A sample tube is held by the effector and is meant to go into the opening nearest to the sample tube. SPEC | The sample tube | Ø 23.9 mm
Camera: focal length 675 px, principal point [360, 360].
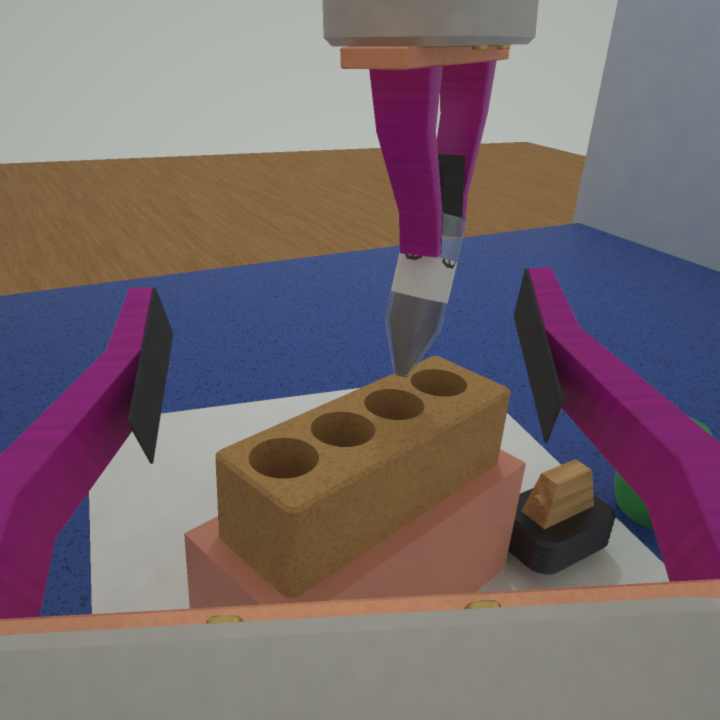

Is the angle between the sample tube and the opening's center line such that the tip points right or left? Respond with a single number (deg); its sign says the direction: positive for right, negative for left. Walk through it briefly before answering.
Tip at [400, 375]
30 mm back along its center line: [417, 305]
If it were straight, that would be at [407, 309]
The difference has a component of 9.6 px right
At about 2.45 px/mm, that's 9.6 / 2.45 = 3.9 mm
Its back end leans asin(3.9 / 30) = 7° that way, so its tip points left
Answer: -7
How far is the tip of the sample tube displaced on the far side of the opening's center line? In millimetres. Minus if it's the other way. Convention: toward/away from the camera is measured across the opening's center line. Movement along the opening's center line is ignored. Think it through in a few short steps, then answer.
Tip at [400, 375], opening at [394, 403]
Gap along the axis ≈ 11.4 mm
Pushed straight in, it lands at [398, 398]
Its miss has a component of 5.6 px to the far side
Scale that way ≈ 1.17 px/mm
Offset = 5.6 / 1.17 = 4.8 mm
Answer: 4.8
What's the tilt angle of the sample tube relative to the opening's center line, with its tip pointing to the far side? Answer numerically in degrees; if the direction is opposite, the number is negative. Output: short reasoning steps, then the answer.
If it were straight, the sample tube would be seen about 62° from end-on
It's seen about 81° from end-on
Its back end leans 81 - 62 = 19° to the far side, so its tip points to the near side
Answer: -19
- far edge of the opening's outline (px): [395, 389]
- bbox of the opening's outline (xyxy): [364, 389, 424, 420]
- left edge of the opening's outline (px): [364, 400]
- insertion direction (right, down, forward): [-0.06, 0.89, 0.45]
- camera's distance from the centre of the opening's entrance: 28.7 cm
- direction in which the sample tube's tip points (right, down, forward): [-0.22, 0.97, 0.14]
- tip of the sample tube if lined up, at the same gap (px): [396, 380]
